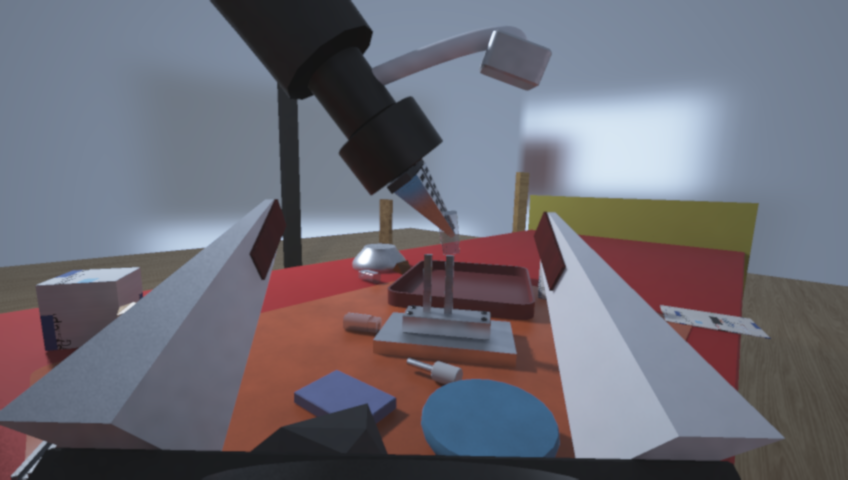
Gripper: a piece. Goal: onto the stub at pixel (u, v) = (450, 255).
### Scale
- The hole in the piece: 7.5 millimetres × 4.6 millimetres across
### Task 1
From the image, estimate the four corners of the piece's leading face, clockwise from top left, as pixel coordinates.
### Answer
(443,250), (459,249), (459,253), (443,255)

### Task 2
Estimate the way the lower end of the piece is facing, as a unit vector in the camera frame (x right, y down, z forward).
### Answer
[0.13, 0.95, 0.30]

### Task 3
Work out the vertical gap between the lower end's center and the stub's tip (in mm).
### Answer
4.9 mm

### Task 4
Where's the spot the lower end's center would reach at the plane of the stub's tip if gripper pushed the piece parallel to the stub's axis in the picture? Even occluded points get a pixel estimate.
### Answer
(451,257)

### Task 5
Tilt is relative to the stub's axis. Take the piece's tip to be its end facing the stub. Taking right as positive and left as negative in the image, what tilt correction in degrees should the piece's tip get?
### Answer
-8°

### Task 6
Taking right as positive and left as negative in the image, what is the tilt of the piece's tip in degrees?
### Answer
8°

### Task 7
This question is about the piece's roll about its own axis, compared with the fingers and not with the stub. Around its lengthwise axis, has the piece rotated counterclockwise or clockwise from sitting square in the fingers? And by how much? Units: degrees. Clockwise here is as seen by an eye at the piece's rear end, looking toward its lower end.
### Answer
Can't tell exactly from this view: probably between 24 degrees clockwise and 5 degrees counterclockwise. A closer look or another angle would help.

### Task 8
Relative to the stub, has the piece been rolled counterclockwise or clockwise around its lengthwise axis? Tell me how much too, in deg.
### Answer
Unclear from this view: probably between 17 degrees clockwise and 12 degrees counterclockwise. A closer look or another angle would help.

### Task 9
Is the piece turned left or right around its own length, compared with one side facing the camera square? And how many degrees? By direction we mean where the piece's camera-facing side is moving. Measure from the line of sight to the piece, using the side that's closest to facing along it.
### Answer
Hard to tell from this view: somewhere between 20 degrees left and 9 degrees right. A closer look or another angle would help.

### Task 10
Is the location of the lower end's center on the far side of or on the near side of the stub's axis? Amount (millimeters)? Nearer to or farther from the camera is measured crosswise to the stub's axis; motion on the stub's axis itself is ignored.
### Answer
Unclear from this view: somewhere between 23.0 mm to the near side and 5.0 mm to the near side. A closer look or another angle would help.

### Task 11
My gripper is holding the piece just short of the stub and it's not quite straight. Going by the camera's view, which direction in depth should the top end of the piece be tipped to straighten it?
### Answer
Away from the camera

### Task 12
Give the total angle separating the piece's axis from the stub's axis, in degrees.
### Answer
12 degrees

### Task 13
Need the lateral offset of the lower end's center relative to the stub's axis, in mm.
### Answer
10.0 mm
